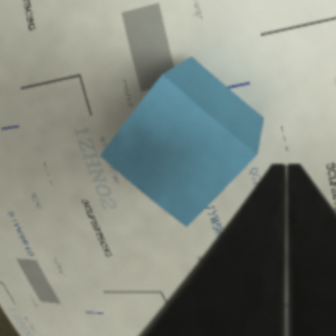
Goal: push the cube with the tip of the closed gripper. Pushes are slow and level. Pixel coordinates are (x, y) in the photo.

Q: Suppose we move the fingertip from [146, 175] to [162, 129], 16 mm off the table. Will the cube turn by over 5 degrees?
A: Yes.
